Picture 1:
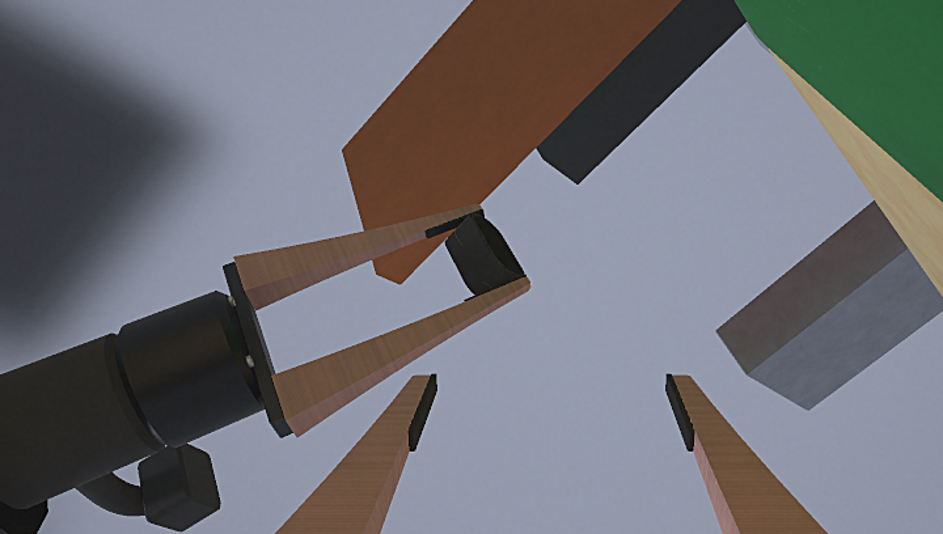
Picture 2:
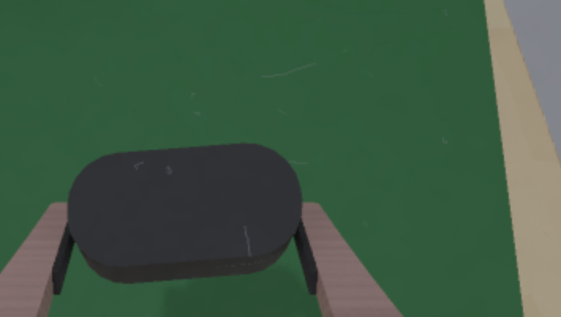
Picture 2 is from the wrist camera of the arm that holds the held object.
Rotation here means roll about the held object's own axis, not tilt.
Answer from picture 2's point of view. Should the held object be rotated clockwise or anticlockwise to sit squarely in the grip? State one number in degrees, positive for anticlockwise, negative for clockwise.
-5
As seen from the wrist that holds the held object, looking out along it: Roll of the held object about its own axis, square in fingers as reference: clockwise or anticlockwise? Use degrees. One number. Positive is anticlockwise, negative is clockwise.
5
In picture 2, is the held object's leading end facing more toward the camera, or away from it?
Away
